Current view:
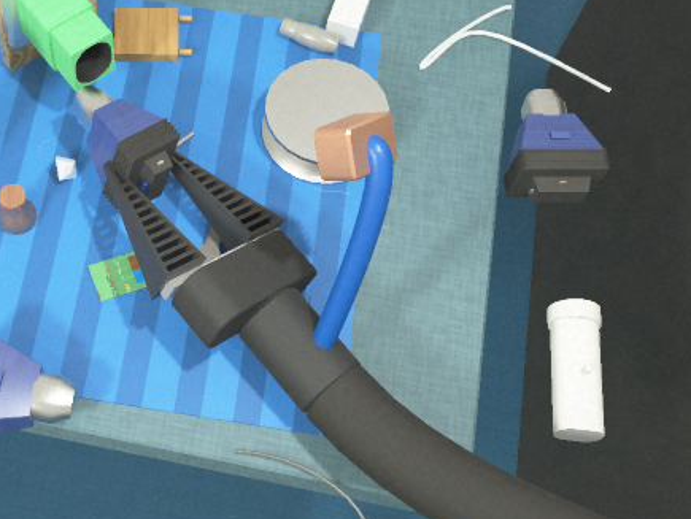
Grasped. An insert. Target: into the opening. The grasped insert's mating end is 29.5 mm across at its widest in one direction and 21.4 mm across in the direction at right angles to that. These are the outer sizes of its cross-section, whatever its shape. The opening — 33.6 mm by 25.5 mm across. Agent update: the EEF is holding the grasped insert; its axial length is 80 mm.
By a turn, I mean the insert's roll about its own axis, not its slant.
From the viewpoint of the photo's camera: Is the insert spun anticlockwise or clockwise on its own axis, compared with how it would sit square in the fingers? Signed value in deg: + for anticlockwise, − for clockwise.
12
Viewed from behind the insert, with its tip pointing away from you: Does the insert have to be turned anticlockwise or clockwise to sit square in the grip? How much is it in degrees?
Clockwise, 12°
